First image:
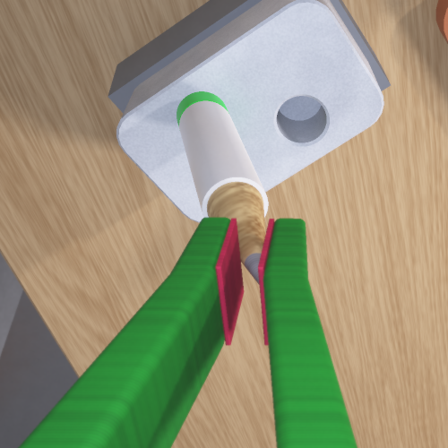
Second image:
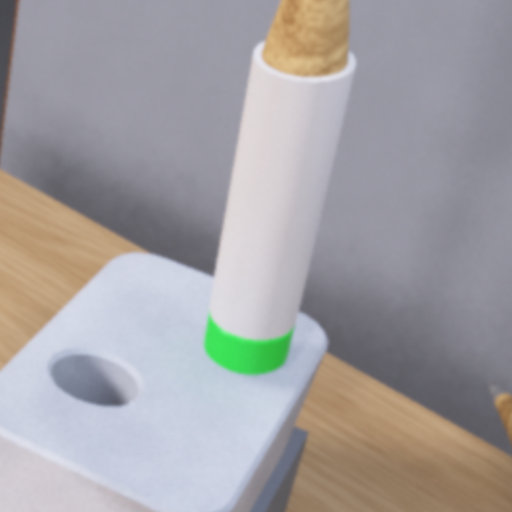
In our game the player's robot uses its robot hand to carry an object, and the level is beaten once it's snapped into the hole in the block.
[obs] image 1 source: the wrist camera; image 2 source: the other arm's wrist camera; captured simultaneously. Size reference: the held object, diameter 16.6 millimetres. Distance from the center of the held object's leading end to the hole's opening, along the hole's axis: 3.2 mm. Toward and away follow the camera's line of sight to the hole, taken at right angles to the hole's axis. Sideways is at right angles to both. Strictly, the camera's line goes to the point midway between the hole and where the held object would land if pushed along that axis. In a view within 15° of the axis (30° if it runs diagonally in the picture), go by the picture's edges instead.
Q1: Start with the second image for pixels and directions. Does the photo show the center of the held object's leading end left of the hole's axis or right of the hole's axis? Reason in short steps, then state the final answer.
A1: Leading end at (244, 351), hole at (95, 376)
Gap along the axis ≈ 3.2 mm
Pushed straight in, it lands at (240, 364)
Its miss has a component of 132.7 px right
Scale that way ≈ 5.15 px/mm
Offset = 132.7 / 5.15 = 25.8 mm
Answer: Right

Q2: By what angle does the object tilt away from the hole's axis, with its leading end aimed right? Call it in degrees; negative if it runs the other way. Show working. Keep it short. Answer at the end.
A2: Leading end at (244, 351)
50 mm back along its center line: (287, 139)
If it were straight, that would be at (328, 129)
The difference has a component of 36.5 px left
At about 5.82 px/mm, that's 36.5 / 5.82 = 6.3 mm
Its back end leans asin(6.3 / 50) = 7° that way, so its leading end points right
Answer: 7

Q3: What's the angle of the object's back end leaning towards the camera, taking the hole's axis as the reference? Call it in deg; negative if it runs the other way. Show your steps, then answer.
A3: If it were straight, the object would be seen about 59° from end-on
It's seen about 51° from end-on
Its back end leans 59 - 51 = 8° closer to the camera, so its leading end points farther from the camera
Answer: 8

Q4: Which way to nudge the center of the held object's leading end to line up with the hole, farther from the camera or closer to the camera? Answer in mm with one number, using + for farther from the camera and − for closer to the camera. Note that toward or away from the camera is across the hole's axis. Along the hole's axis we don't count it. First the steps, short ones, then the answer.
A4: The second image: leading end at (244, 351), hole at (95, 376)
The first image: leading end at (202, 114), hole at (301, 121)
Let g be the gap along the axis, d the offset away from the second image's camera, and s the offset to the right in the second image
s ≈ 25.8 mm
In the second image it looks 13.4 mm out along the axis: 0.83 g + 0.55 d - 0.03 s = 13.4
In the first image it looks -32.5 mm across the axis (right is positive): -0.79 d - 0.61 s = -32.5
Solving: g = 3.0 mm, d = 21.2 mm
Answer: -21.2
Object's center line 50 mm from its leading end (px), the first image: (225, 179)
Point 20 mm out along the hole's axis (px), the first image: (305, 144)
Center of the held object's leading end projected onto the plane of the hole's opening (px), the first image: (202, 111)

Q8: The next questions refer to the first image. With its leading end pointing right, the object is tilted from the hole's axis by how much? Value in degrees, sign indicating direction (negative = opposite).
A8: -11

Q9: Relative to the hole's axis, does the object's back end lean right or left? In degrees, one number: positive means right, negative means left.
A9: 11

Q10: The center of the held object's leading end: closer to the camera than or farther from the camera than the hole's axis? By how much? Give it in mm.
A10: Closer, 1.3 mm
